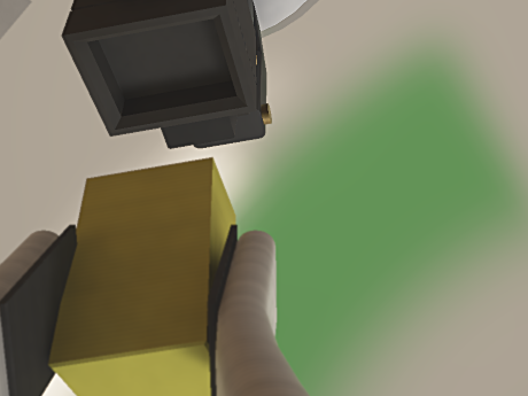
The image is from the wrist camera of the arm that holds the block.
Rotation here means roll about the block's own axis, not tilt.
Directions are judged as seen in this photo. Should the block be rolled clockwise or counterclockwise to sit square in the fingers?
Clockwise

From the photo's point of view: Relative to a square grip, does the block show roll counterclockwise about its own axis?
Yes
